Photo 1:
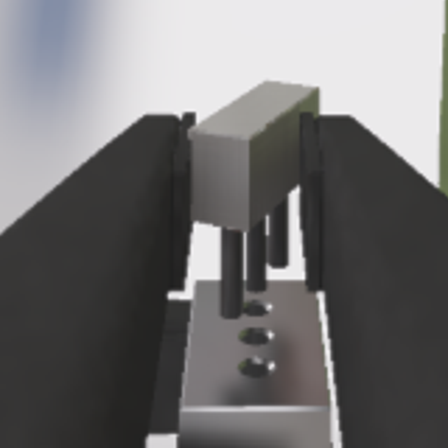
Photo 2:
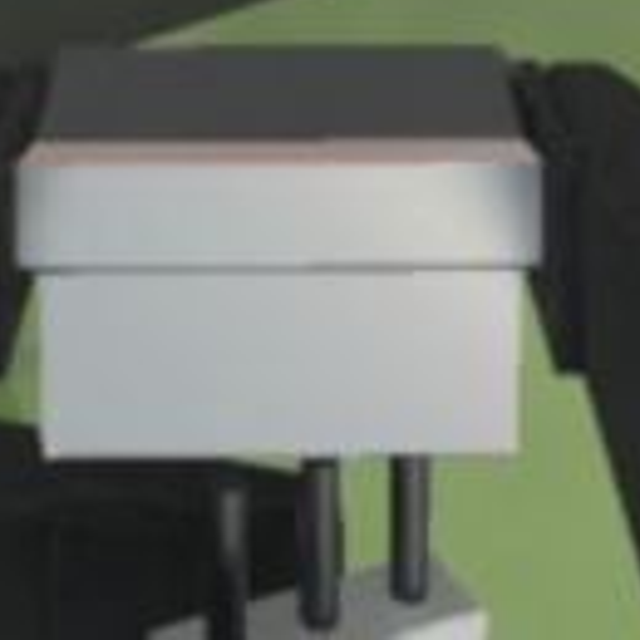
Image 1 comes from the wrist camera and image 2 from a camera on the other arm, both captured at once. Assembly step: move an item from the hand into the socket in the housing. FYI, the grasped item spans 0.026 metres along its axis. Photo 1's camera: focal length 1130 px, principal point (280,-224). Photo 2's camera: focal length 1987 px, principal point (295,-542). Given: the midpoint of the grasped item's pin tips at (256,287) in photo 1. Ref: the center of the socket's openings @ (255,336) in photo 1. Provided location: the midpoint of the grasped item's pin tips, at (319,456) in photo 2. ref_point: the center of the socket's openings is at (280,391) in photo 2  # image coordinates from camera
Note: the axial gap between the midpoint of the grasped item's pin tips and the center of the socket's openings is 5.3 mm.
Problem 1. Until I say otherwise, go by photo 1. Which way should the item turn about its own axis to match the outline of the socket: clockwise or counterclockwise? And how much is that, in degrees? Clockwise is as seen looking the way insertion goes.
25 deg counterclockwise
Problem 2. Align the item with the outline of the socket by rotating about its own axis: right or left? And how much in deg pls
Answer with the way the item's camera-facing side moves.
25 deg right
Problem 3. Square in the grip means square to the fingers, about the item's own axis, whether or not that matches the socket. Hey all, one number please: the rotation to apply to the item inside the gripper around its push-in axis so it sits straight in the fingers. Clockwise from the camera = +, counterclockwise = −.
-25°
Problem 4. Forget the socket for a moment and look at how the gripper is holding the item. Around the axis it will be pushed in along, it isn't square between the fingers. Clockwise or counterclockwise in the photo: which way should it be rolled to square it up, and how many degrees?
counterclockwise, 25 degrees
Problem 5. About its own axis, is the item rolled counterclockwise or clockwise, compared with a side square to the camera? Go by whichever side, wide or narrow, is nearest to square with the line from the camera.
clockwise
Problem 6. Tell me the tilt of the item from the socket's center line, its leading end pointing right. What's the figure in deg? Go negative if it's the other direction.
0
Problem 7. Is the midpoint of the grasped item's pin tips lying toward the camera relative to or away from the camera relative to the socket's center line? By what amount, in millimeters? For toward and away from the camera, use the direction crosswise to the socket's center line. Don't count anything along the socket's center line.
3.0 mm away
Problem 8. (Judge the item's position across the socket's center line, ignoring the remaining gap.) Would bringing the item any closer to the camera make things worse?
No
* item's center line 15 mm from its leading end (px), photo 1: (257,181)
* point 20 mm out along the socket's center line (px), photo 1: (257,191)
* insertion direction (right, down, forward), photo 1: [-0.01, 1.00, 0.01]
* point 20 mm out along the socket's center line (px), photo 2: (281,637)
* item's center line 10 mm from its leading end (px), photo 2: (319,580)
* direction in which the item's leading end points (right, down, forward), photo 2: [0.00, -1.00, -0.06]
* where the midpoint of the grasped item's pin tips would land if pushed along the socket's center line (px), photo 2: (319,391)
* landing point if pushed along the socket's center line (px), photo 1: (255,325)
